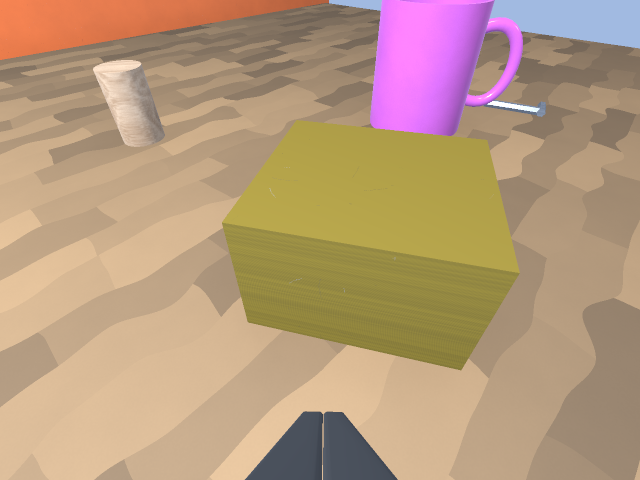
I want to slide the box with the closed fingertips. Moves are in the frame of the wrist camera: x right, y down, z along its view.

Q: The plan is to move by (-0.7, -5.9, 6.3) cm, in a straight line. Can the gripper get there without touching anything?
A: No

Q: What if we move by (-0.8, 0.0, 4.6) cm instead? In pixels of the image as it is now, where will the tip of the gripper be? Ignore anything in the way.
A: (302, 362)

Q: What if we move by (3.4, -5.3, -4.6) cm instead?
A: (577, 215)

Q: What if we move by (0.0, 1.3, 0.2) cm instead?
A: (323, 468)

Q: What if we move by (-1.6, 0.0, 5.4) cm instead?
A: (283, 355)

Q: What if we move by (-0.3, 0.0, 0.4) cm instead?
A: (311, 416)

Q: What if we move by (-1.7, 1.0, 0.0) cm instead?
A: (261, 462)
